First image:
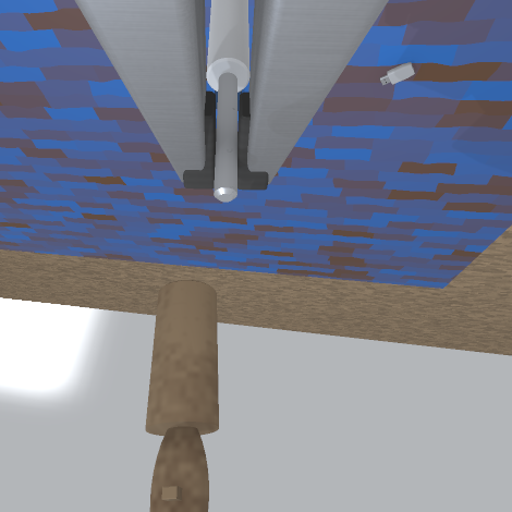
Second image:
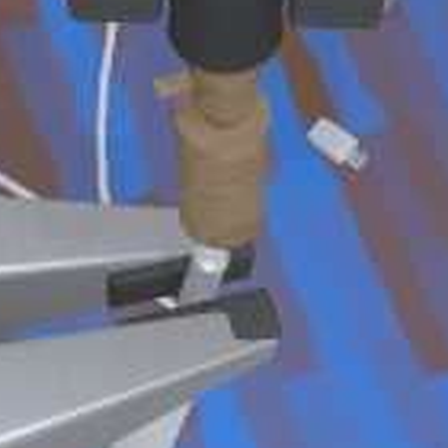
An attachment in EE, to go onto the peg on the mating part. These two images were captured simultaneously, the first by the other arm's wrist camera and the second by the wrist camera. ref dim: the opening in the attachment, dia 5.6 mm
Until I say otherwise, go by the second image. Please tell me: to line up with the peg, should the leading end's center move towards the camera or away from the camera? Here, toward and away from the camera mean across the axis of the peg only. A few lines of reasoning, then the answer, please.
The second image: leading end at (221, 213), peg at (212, 253)
The first image: leading end at (187, 293), peg at (225, 198)
Let g be the gap along the axis, d the offset away from the second image's camera, and s the offset to the right in the second image
s ≈ -0.8 mm
In the second image it looks 4.8 mm out along the axis: 0.5 g + 0.87 d = 4.8
In the first image it looks 16.9 mm out along the axis: 0.83 g + 0.31 d + 0.46 s = 16.9
Solving: g = 23.9 mm, d = -8.2 mm
Answer: Away
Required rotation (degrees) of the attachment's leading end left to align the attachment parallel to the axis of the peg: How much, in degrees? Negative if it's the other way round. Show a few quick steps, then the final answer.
Leading end at (221, 213)
30 mm back along its center line: (224, 59)
If it were straight, that would be at (275, 63)
The difference has a component of 48.9 px left
At about 10.08 px/mm, that's 48.9 / 10.08 = 4.9 mm
Its tail end leans asin(4.9 / 30) = 9° that way, so its leading end points right
Answer: 9
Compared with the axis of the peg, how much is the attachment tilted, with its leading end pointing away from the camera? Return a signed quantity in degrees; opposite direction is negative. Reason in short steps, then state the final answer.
If it were straight, the attachment would be seen about 32° from end-on
It's seen about 30° from end-on
Its tail end leans 32 - 30 = 2° towards the camera, so its leading end points away from the camera
Answer: 2
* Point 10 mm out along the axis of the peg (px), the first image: (224, 238)
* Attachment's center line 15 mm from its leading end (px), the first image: (184, 384)
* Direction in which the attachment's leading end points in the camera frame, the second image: [-0.04, 0.57, 0.82]
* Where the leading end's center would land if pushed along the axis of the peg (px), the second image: (190, 298)
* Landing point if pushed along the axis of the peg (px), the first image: (195, 183)
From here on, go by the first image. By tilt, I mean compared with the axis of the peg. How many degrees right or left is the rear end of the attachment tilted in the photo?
2° right.
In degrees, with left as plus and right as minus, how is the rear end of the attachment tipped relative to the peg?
-2°
